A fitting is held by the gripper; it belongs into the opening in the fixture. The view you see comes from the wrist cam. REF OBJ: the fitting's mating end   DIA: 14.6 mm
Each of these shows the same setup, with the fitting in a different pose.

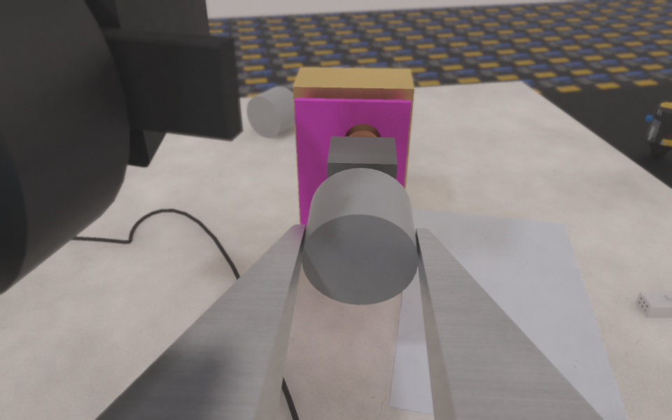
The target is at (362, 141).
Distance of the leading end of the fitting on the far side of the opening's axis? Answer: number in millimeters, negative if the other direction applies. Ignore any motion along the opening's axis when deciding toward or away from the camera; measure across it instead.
0

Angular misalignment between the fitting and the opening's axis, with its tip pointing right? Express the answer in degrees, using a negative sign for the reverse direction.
0

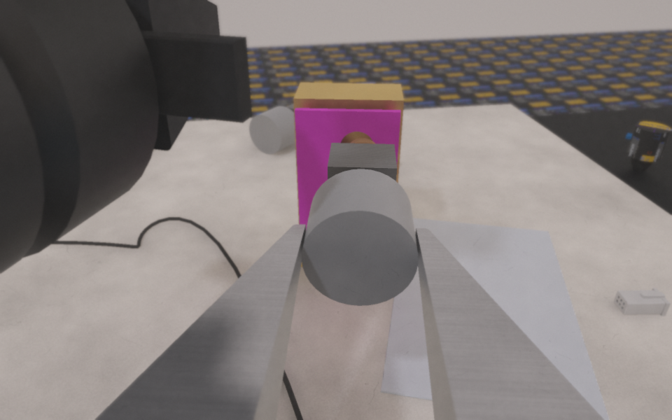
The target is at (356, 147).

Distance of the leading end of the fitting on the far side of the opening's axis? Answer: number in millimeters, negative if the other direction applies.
-6

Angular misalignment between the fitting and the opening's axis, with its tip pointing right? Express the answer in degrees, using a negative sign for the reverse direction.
0

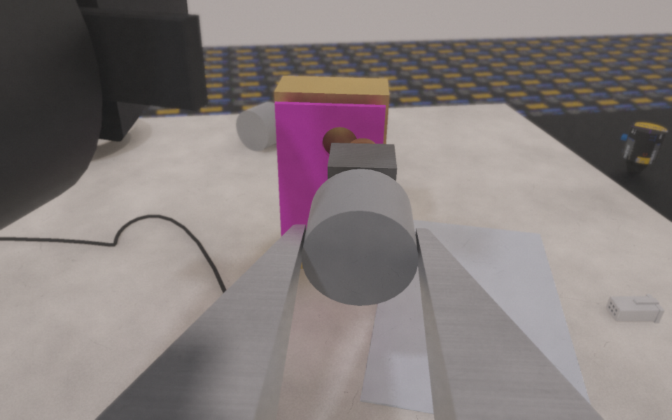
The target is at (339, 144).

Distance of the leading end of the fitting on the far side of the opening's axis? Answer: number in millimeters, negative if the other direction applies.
-1

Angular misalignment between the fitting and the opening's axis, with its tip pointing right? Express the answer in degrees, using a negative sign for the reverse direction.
0

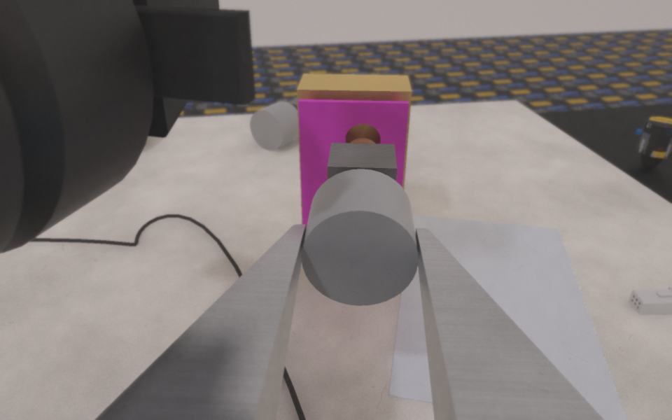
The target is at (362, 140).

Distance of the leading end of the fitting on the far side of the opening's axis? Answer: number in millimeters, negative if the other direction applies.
0

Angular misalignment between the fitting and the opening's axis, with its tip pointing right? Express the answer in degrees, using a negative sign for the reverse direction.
0

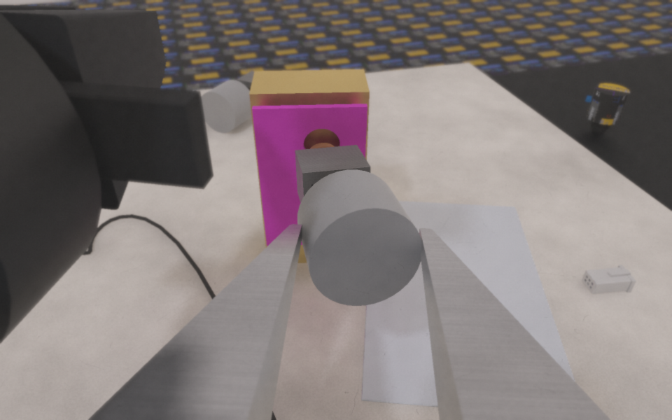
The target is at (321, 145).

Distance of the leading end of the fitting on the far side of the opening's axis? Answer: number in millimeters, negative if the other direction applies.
2

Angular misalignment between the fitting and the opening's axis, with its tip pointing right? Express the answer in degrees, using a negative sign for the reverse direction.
-9

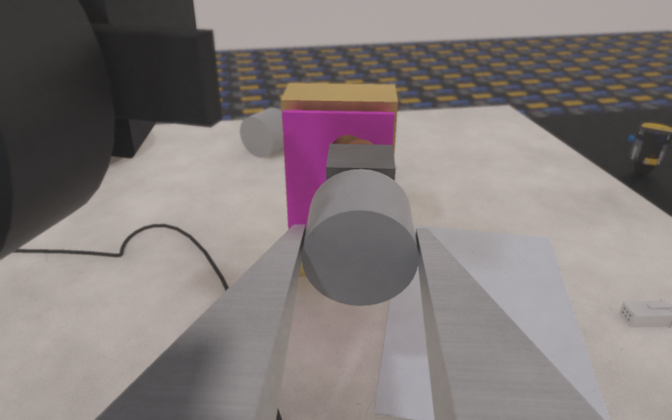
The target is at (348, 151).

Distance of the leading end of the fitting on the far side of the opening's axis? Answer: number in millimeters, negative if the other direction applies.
-2

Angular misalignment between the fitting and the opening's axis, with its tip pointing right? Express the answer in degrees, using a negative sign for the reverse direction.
0

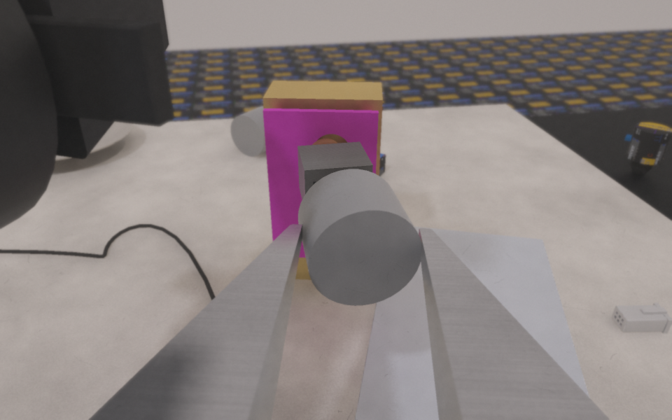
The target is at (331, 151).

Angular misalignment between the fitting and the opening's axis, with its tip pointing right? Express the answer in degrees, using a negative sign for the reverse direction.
-13

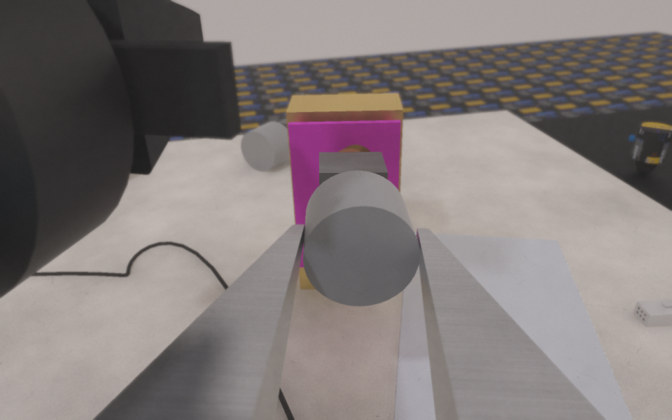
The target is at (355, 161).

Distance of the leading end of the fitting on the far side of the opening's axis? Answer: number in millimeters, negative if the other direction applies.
-1

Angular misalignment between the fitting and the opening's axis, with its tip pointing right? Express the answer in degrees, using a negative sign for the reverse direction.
-3
